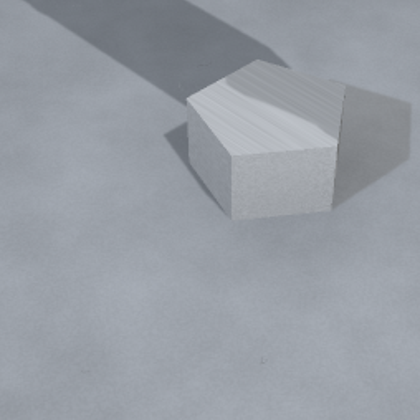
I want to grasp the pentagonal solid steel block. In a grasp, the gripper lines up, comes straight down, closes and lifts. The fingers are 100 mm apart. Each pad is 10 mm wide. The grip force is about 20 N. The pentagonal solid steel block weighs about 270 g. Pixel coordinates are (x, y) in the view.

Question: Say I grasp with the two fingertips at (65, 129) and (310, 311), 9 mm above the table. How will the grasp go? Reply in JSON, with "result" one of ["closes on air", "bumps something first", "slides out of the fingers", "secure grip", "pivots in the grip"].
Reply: {"result": "closes on air"}
